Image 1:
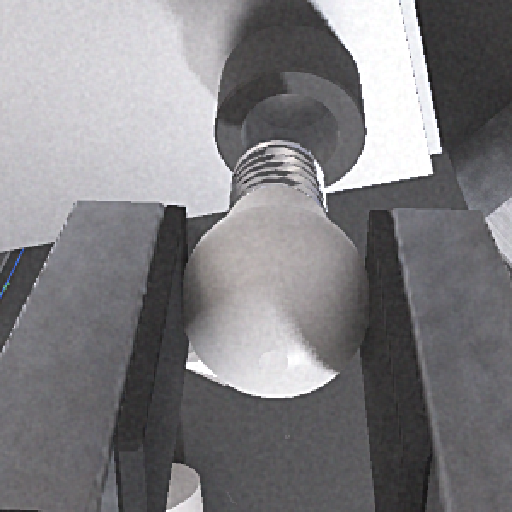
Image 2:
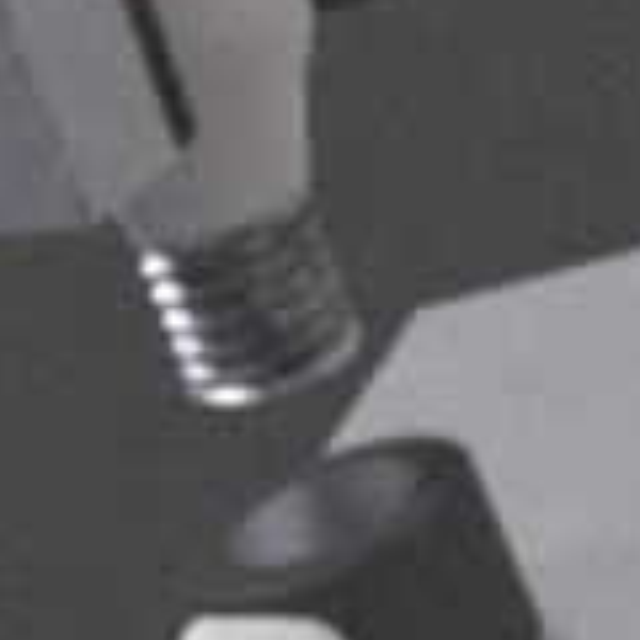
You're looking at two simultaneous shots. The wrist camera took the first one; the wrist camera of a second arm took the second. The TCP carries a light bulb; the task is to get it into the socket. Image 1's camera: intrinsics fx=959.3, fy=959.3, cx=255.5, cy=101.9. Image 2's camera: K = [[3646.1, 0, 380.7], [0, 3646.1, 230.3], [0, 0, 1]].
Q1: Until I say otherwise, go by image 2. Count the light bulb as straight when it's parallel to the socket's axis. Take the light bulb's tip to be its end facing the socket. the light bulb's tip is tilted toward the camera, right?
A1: no
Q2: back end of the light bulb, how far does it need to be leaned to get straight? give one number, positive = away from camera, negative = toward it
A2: +4°
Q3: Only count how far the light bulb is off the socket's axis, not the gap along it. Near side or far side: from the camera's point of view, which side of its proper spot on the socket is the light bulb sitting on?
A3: Far side
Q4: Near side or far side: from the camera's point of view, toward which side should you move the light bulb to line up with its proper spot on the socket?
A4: Near side
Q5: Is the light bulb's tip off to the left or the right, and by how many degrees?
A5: The left, 4°
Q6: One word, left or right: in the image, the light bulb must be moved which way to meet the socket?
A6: left
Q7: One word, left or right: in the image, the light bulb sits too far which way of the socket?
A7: right
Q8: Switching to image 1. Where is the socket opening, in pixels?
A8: (290, 135)
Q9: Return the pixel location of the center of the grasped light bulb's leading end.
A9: (278, 178)
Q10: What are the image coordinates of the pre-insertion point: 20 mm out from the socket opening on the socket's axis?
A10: (289, 227)
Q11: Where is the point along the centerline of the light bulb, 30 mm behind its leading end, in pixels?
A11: (274, 330)
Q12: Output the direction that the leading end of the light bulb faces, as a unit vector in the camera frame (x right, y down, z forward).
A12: [0.03, -0.44, 0.90]
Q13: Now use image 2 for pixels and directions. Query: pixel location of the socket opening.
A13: (322, 511)
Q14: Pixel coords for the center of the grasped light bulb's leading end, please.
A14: (275, 365)
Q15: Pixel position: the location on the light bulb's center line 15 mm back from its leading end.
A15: (202, 158)
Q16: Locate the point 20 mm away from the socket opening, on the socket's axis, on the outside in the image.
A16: (203, 242)
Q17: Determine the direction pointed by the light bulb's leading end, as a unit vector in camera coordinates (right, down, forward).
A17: [0.30, 0.89, 0.34]
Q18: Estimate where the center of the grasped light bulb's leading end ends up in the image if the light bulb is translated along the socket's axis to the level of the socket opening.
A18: (334, 499)
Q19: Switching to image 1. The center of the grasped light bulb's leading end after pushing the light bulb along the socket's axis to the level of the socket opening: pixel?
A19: (279, 135)
